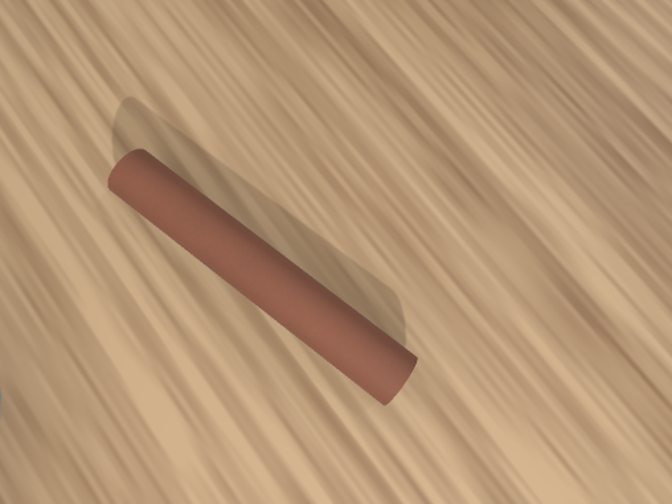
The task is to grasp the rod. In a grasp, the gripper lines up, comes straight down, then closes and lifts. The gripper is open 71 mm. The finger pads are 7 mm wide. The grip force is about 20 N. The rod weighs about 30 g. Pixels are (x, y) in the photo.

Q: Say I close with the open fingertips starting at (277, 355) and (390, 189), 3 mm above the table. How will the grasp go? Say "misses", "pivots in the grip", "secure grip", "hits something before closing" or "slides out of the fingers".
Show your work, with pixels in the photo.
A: Way in: clear.
The fingers overlap it by 16 mm from their tips.
Width at the pads: 19 mm
Once gripped, the pads press on it about 5° from head-on.
Weight: about 30 g
Center of mass: (258, 270), 21 mm horizontally from the middle of where it's gripped
The pads can hold that.
Answer: secure grip
